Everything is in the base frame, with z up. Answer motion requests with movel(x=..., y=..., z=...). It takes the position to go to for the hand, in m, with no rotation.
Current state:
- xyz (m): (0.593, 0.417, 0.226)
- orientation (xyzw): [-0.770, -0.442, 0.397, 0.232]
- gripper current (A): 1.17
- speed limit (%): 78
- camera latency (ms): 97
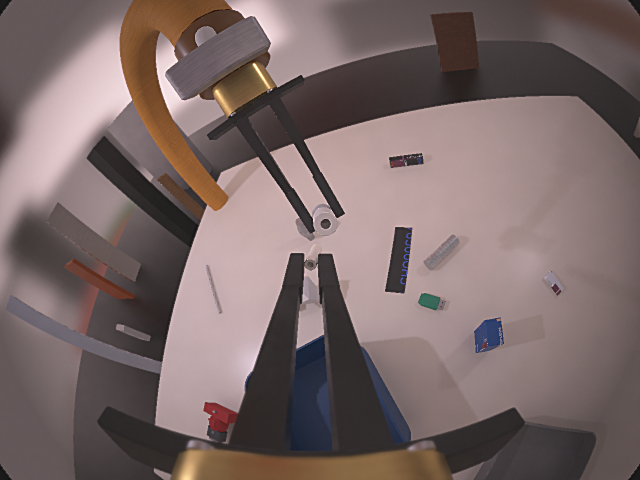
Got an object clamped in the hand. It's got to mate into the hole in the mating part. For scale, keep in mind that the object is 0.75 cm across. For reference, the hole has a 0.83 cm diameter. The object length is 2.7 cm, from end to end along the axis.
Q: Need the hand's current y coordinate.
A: 0.417
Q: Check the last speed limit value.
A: 78%
